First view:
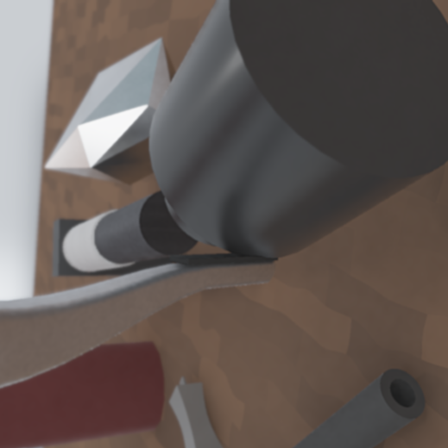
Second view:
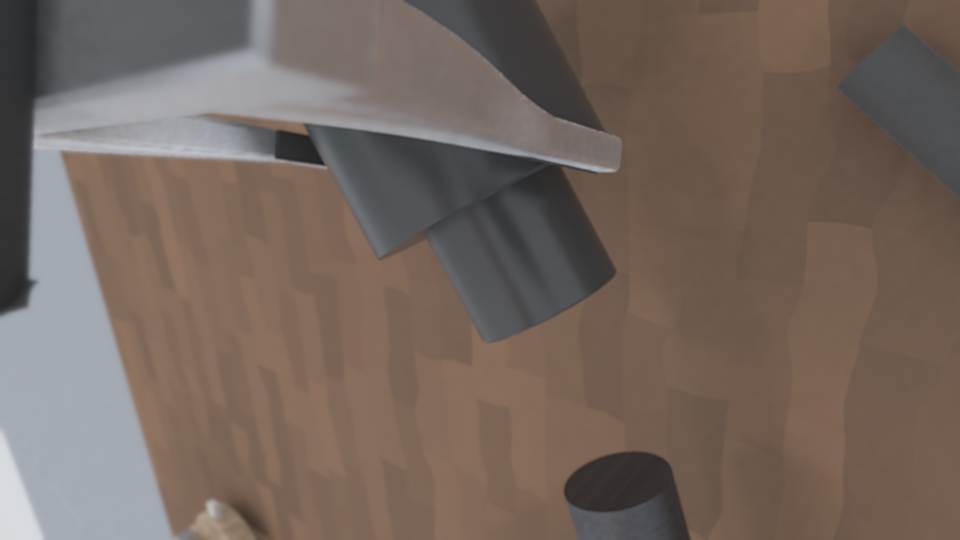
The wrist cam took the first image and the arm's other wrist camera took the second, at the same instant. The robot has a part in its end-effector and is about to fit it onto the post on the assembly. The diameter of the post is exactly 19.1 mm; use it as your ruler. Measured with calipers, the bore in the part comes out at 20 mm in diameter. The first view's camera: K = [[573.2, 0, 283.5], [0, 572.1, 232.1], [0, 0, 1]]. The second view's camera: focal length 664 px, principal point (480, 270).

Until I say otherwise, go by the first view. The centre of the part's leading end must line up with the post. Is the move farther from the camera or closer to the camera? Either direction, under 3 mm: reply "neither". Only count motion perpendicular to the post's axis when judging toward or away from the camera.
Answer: neither

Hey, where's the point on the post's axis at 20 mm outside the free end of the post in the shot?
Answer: (200, 213)

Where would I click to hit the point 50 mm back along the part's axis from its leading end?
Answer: (328, 80)

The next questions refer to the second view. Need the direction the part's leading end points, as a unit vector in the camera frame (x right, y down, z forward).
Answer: [0.48, 0.88, 0.04]

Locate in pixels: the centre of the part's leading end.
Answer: (549, 306)

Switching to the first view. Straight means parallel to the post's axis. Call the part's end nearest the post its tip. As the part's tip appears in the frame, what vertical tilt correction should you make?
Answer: Tip tilted up

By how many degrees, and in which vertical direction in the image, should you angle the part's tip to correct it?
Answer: 13.5° up

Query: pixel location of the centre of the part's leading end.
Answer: (216, 196)

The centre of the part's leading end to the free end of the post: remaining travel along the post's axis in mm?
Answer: 33.0 mm

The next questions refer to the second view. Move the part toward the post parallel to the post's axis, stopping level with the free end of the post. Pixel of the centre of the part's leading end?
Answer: (600, 482)

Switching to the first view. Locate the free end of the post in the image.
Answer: (172, 222)

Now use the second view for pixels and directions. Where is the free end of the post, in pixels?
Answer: (616, 479)

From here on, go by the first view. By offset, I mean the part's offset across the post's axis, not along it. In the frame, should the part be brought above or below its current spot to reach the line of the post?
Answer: Below

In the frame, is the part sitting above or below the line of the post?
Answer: Above

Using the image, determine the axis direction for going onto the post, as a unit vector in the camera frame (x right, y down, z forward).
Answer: [-0.52, 0.09, 0.85]

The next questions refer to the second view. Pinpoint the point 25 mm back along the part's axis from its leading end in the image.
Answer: (477, 173)

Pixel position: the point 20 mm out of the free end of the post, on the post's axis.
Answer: (586, 374)

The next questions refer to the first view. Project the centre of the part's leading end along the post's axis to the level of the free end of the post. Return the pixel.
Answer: (167, 213)

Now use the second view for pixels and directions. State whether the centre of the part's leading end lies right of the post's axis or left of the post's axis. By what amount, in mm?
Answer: left, 2.8 mm

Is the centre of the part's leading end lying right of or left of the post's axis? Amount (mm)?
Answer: left, 2.8 mm

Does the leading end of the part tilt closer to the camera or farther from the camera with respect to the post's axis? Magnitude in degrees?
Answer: closer, 6.1 degrees

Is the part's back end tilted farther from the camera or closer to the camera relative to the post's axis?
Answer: farther
